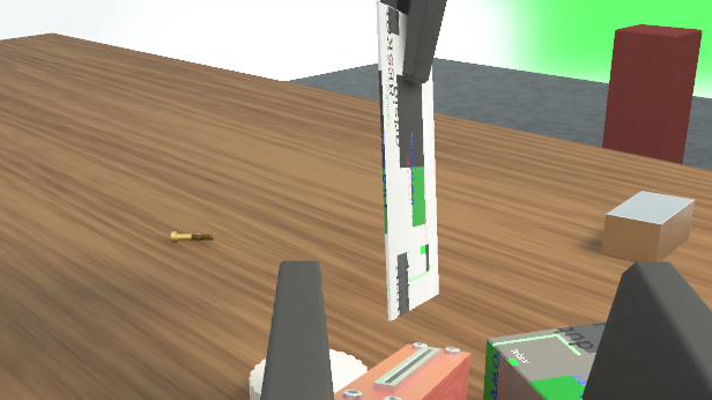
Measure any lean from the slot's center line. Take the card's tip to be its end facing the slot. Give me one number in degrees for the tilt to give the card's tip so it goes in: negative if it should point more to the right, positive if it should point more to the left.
+7°
